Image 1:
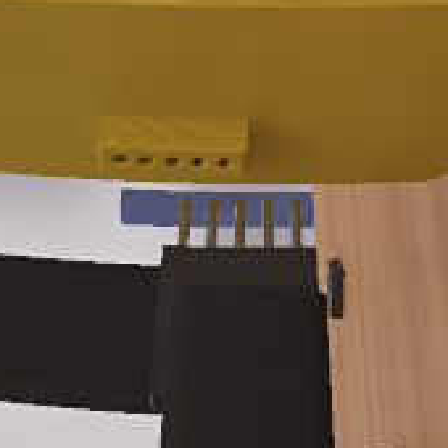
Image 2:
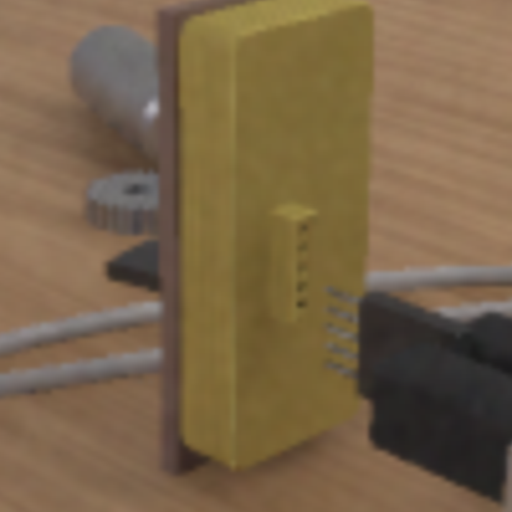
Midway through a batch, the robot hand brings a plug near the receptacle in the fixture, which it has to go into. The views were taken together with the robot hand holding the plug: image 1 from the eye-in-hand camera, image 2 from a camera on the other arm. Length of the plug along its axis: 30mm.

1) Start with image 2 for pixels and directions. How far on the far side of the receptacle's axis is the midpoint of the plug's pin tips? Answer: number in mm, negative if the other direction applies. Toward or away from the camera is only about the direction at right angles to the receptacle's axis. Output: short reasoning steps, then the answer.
Image 2: tip at (327, 327), receptacle at (302, 268)
Image 1: tip at (240, 201), receptacle at (172, 162)
Let g be the gap along the axis, d the offset away from image 2's camera, and s the offset downward in image 2
s ≈ 8.0 mm
In image 2 it looks 7.8 mm out along the axis: 0.78 g + 0.63 d - 0.01 s = 7.8
In image 1 it looks 4.5 mm out along the axis: 0.76 g - 0.59 d + 0.27 s = 4.5
Solving: g = 6.5 mm, d = 4.4 mm
Final answer: 4.4
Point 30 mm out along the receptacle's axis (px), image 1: (155, 351)
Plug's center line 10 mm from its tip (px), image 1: (239, 263)
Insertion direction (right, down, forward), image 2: [-0.66, -0.31, 0.69]
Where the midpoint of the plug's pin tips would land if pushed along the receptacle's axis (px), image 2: (300, 316)
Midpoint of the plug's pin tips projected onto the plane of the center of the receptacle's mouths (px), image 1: (241, 165)
